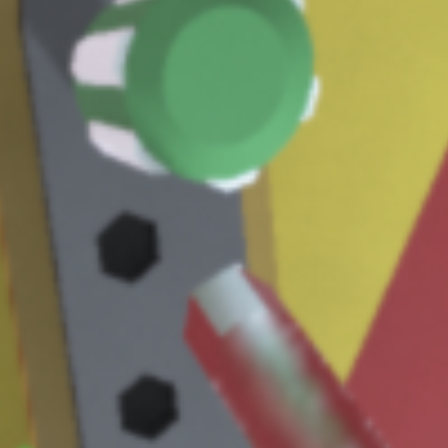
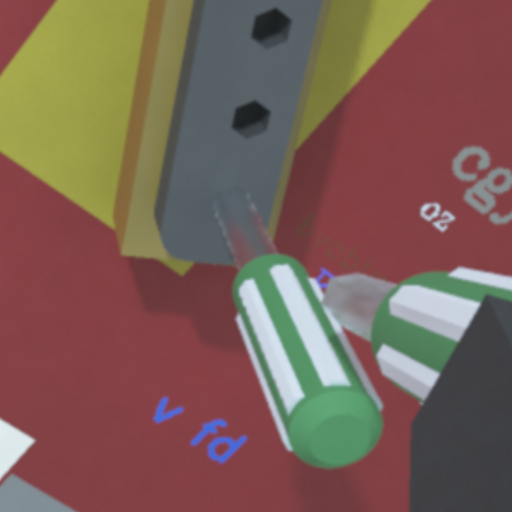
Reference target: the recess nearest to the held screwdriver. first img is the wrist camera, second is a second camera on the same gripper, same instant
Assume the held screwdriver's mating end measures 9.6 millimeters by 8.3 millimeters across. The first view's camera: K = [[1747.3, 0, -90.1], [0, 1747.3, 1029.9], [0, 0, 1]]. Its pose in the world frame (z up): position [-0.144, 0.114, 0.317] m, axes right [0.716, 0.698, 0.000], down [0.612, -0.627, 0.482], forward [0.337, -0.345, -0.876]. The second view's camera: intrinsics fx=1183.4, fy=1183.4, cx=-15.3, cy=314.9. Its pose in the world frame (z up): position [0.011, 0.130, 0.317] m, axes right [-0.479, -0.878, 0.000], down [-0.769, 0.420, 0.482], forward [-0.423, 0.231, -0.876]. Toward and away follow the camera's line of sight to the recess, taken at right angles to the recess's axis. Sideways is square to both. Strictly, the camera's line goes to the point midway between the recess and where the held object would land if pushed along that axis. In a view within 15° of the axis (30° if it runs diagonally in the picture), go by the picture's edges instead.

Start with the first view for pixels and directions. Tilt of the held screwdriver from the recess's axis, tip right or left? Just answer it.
left

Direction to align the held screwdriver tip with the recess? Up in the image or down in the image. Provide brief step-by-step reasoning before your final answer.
Tip at (224, 309), recess at (128, 248)
Gap along the axis ≈ 89.8 mm
Pushed straight in, it lands at (127, 234)
Its miss has a component of 13.6 px up in the image
Scale that way ≈ 7.55 px/mm
Offset = 13.6 / 7.55 = 1.8 mm
Final answer: down

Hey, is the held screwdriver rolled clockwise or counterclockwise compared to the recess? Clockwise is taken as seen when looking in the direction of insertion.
clockwise

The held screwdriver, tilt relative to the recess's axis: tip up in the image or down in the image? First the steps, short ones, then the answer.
Tip at (224, 309)
20 mm back along its center line: (295, 413)
If it were straight, that would be at (259, 336)
The difference has a component of 80.2 px down in the image
At about 11.64 px/mm, that's 80.2 / 11.64 = 6.9 mm
Its rear end leans asin(6.9 / 20) = 20° that way, so its tip points up in the image
Final answer: up

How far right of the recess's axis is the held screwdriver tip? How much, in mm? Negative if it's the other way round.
-0.3
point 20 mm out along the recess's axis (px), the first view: (144, 261)
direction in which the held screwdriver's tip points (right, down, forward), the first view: [-0.21, -0.74, 0.64]
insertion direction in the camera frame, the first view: [0.00, -0.48, 0.88]
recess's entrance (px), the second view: (251, 119)
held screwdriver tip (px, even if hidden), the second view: (347, 298)
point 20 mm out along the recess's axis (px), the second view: (268, 149)
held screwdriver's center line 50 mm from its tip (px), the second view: (420, 328)
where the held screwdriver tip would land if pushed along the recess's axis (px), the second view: (249, 126)

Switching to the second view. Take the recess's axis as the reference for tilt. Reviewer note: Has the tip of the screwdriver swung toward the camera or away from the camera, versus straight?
The tip has swung 23° away from the camera.
